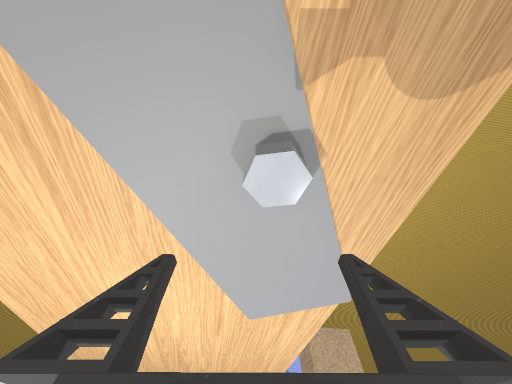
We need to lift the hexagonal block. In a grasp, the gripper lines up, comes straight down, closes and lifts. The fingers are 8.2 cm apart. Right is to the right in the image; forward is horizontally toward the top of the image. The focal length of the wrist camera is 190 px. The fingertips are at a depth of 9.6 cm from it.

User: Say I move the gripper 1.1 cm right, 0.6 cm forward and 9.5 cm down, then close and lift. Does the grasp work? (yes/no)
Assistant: no
